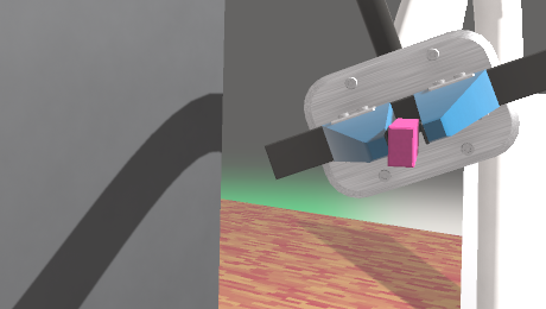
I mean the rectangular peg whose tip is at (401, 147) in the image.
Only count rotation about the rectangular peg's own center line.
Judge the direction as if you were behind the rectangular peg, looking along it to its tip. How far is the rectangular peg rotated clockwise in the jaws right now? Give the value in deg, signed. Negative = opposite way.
-21

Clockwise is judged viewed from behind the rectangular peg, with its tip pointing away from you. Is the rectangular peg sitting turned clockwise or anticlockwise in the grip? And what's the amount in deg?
21 deg anticlockwise

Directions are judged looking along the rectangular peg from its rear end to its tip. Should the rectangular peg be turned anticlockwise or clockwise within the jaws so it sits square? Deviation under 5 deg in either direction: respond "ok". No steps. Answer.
clockwise

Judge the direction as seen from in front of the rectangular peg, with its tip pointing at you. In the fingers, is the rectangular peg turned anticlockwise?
no
